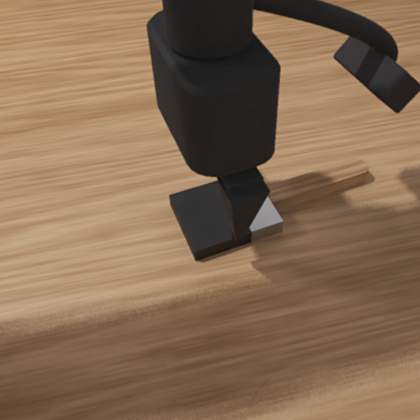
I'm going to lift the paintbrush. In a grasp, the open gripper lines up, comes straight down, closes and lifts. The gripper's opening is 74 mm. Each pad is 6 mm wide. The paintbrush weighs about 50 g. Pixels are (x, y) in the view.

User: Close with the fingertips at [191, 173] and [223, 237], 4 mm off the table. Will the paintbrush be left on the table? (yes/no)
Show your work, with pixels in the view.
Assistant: Way in: a finger hits the paintbrush at [228, 230].
Answer: yes
